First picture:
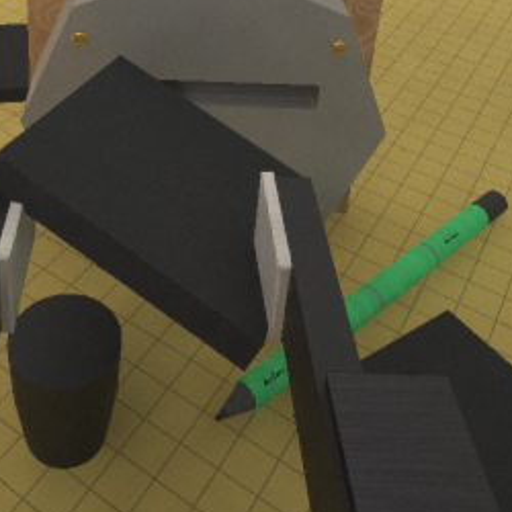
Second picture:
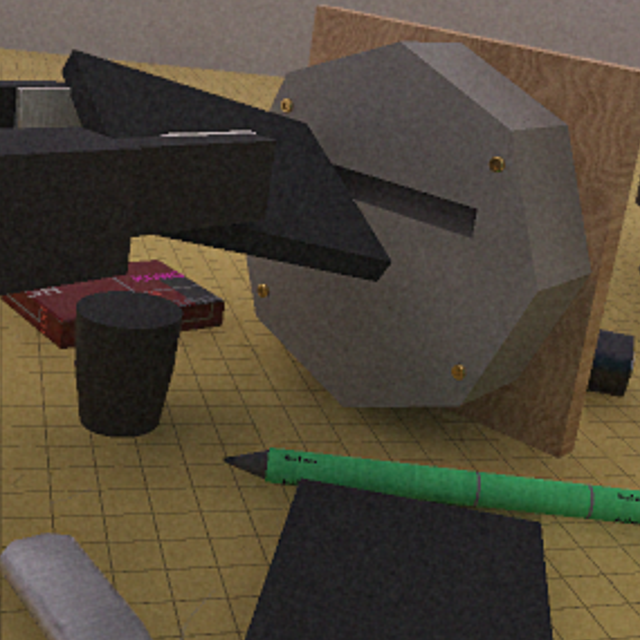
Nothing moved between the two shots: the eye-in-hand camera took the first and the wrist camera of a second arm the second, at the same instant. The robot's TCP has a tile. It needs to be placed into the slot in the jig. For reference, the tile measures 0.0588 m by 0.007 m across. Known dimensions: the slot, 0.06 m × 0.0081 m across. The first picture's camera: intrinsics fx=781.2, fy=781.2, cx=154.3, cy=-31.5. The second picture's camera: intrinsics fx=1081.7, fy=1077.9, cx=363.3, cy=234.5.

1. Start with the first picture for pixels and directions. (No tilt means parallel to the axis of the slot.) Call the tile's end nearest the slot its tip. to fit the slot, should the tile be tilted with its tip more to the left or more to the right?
left
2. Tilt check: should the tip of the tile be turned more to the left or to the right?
left
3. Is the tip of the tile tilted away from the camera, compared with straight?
Yes
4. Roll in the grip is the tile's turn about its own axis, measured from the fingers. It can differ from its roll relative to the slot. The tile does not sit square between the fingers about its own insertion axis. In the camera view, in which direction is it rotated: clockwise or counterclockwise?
Clockwise
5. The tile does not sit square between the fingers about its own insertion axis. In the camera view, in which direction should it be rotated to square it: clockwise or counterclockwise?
Counterclockwise
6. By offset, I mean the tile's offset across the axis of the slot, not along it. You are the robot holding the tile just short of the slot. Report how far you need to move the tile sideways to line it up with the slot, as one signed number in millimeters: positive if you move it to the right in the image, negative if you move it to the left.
+3.3 mm
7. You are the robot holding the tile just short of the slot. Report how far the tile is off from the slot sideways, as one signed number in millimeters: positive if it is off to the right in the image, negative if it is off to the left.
-3.3 mm
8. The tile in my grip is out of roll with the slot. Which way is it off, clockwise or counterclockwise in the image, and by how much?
Clockwise, by 25.7°.
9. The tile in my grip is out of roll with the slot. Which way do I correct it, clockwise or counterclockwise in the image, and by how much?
Counterclockwise, by 25.7°.
